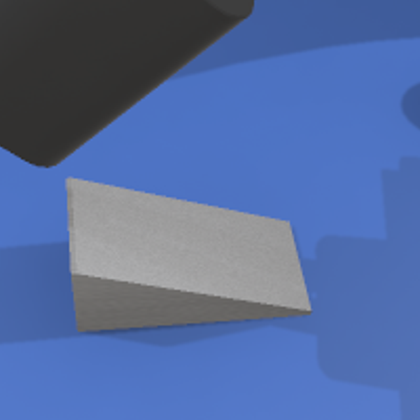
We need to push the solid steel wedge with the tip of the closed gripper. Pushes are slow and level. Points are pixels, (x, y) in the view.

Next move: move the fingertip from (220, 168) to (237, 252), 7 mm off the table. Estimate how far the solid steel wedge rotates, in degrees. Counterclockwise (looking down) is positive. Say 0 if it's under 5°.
-23
